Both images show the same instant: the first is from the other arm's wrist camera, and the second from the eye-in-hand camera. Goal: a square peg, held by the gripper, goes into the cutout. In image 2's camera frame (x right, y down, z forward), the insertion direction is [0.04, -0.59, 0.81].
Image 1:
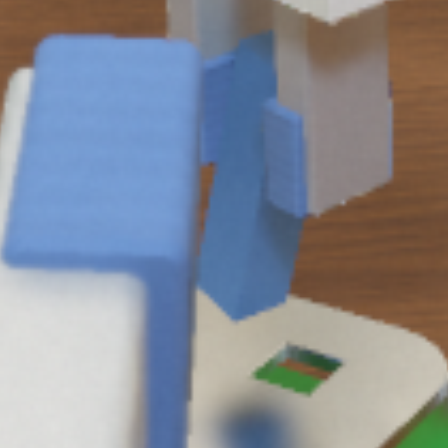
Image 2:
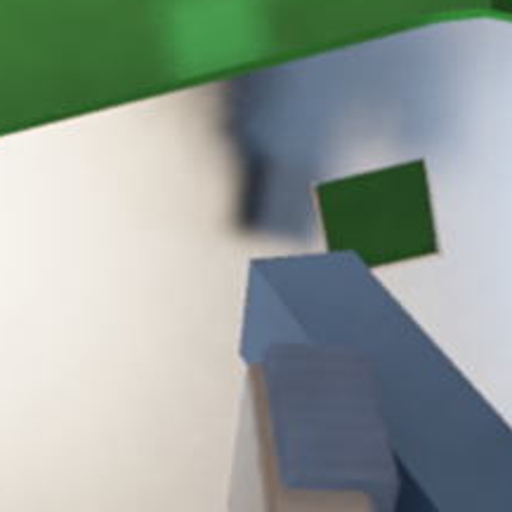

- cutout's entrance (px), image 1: (296, 368)
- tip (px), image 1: (240, 293)
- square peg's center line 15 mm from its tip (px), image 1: (255, 218)
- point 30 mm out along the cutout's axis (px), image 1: (291, 196)
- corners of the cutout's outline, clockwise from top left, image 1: (248, 375), (286, 343), (344, 361), (307, 394)
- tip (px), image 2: (294, 302)
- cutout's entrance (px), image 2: (378, 221)
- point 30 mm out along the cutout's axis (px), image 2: (432, 386)
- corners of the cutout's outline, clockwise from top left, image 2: (315, 187), (425, 160), (439, 254), (333, 279)
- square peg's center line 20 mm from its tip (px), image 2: (380, 414)
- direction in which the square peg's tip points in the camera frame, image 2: [-0.22, -0.55, 0.80]
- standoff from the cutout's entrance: 10.9 mm
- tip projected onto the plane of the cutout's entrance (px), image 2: (284, 248)
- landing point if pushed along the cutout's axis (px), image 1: (242, 353)
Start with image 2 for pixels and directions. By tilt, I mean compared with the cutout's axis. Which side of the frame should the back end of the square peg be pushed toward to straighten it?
Left
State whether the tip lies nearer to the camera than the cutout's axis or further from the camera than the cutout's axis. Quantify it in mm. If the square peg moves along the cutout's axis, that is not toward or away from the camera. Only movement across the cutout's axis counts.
0.1 mm further
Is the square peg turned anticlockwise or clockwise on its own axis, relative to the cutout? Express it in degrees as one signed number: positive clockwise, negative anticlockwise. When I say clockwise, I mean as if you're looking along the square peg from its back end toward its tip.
18
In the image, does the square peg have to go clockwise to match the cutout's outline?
No.
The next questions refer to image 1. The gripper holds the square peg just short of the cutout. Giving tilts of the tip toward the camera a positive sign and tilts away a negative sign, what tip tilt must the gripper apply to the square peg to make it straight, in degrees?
+11°
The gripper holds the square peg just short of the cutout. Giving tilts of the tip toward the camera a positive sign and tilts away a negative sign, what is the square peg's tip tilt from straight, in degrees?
-11°
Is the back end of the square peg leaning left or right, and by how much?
Right, 11°
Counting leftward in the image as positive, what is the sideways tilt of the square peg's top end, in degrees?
-11°
